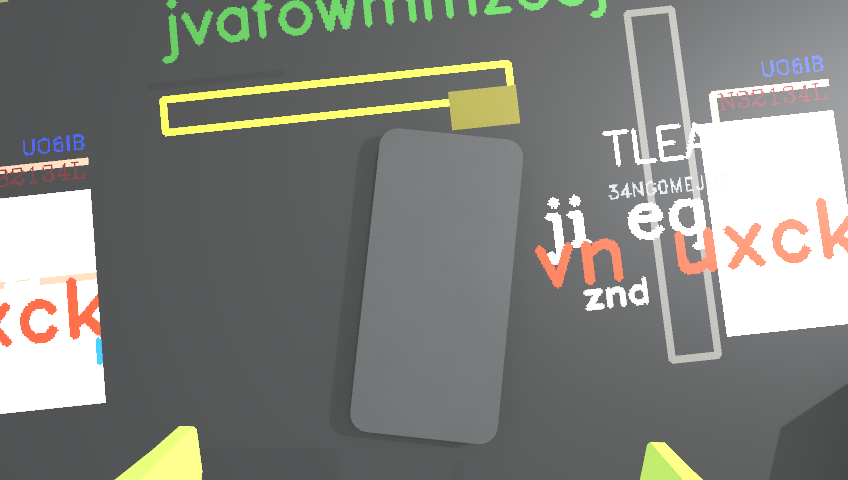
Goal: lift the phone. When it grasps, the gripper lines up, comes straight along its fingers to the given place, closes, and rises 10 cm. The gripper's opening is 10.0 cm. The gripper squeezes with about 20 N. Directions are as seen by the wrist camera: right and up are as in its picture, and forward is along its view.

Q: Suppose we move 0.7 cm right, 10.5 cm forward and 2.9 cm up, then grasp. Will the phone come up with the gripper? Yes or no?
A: No

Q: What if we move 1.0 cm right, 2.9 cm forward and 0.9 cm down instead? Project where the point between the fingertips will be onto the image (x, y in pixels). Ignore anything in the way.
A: (456, 445)

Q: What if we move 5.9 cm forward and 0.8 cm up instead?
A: (421, 359)
